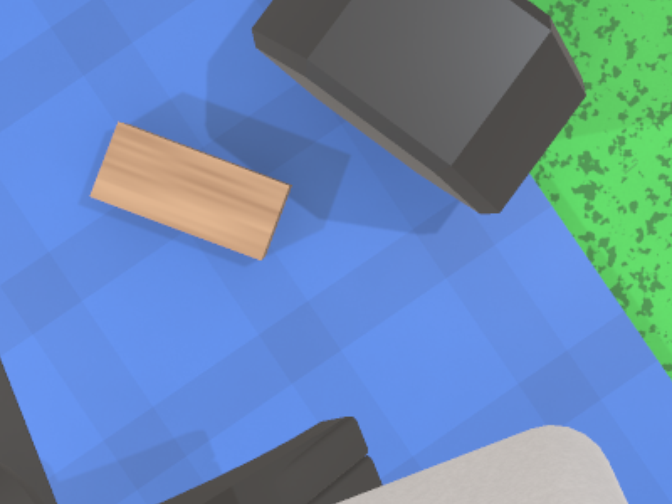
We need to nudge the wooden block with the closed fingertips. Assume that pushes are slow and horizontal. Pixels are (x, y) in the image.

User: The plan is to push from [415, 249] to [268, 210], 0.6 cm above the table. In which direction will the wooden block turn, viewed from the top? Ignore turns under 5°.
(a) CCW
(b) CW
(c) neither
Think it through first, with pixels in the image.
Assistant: In the image, it goes mostly left.
The center of mass is at [193, 190].
The push's line passes through the center of mass.
Pushing left, through the center of mass, slides it with almost no turn.
Answer: c
